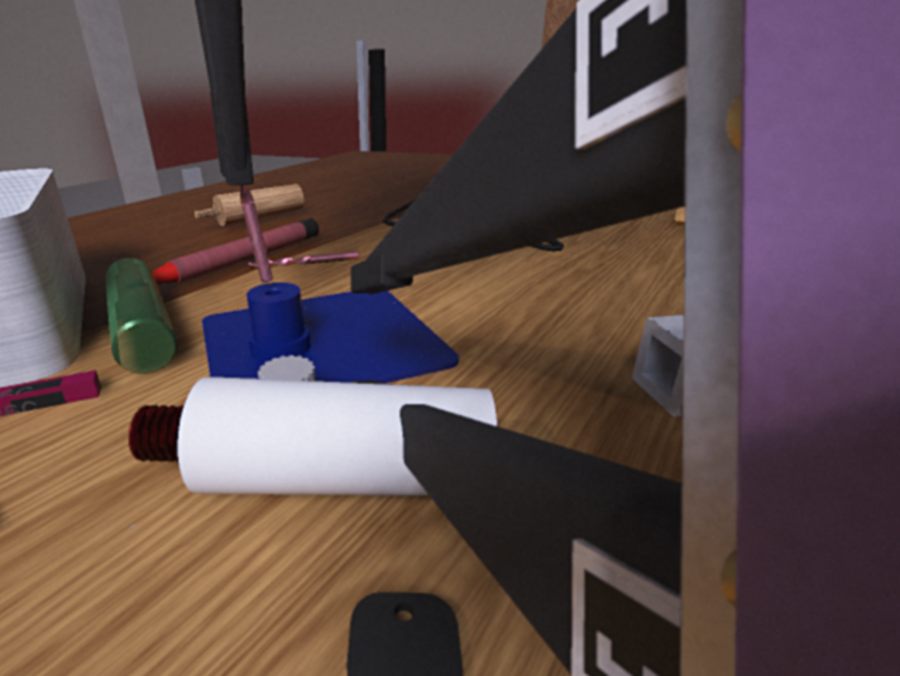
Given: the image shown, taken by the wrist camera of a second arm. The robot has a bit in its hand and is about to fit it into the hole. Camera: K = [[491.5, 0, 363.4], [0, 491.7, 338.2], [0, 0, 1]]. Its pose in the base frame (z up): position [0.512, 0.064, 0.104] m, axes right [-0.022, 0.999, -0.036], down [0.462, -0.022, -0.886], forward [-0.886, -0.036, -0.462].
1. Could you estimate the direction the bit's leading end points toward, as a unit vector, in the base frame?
[0.10, 0.14, -0.99]

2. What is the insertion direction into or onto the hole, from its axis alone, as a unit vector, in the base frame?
[0.00, 0.00, -1.00]

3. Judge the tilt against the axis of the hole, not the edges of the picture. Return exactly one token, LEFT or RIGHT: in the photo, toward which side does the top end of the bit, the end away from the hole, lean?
LEFT

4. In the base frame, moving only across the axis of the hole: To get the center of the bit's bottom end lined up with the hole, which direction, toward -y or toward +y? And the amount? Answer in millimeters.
3.4 mm +y

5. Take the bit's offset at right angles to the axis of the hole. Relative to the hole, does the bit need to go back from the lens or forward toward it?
Forward toward the lens, 7.1 mm.

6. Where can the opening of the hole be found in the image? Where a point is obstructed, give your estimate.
[273, 291]

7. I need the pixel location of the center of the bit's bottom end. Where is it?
[267, 280]

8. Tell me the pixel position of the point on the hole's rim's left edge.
[265, 292]

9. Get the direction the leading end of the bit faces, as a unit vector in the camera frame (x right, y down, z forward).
[0.17, 0.92, 0.36]

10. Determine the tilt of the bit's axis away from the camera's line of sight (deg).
78

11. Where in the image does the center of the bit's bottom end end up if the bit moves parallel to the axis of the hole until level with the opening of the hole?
[268, 285]
